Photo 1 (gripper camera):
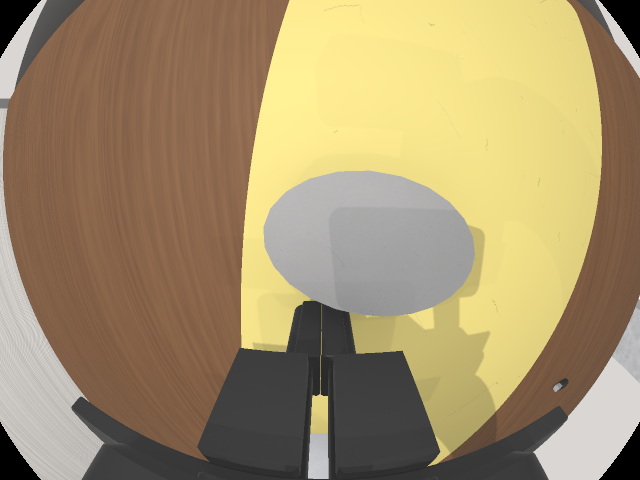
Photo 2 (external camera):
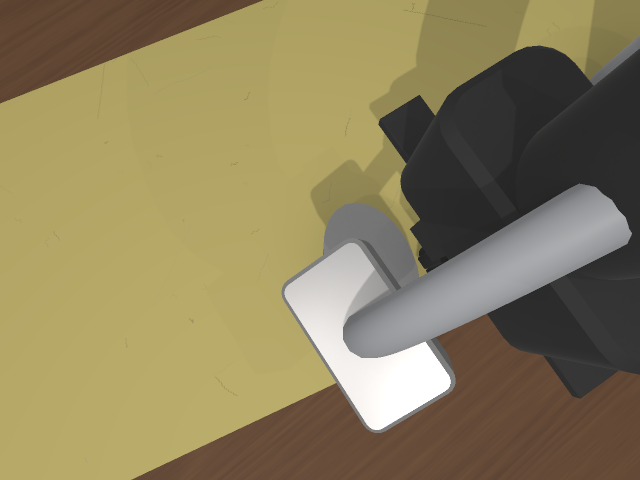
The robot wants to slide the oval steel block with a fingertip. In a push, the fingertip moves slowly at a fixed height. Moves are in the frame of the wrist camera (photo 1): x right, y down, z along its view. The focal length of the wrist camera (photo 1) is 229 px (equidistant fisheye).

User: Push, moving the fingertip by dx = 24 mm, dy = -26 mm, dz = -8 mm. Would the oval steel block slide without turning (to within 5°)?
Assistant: No.
